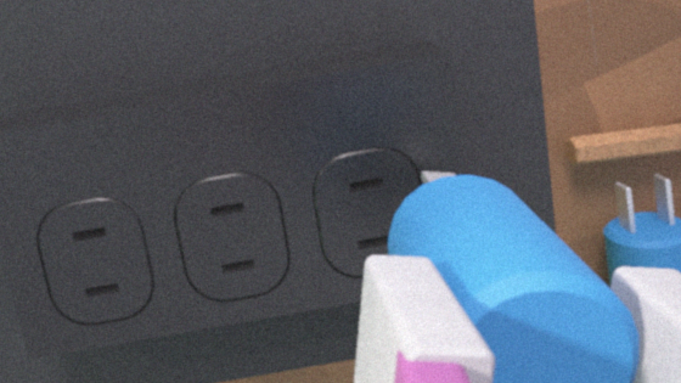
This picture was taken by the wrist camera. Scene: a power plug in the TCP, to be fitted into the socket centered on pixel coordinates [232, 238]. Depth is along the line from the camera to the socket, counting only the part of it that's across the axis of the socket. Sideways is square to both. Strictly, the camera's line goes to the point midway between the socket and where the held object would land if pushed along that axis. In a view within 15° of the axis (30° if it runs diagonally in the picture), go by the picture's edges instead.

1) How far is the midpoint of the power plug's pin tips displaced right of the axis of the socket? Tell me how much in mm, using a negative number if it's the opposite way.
39.8

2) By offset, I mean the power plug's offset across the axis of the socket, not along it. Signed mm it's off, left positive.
-39.8 mm

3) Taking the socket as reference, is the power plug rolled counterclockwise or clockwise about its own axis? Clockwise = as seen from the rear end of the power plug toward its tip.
Clockwise

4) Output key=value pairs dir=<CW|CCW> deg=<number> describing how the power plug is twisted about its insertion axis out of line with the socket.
dir=CW deg=13

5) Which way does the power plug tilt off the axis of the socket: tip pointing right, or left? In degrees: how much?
4 degrees right

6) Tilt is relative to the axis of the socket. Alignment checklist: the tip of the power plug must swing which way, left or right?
left
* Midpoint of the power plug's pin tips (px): (433, 205)
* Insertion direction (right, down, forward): [-0.01, -0.19, 0.98]
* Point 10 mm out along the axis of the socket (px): (234, 259)
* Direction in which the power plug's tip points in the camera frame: [0.05, -0.22, 0.97]
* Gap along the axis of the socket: 3.4 mm
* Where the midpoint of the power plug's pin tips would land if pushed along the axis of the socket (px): (428, 199)
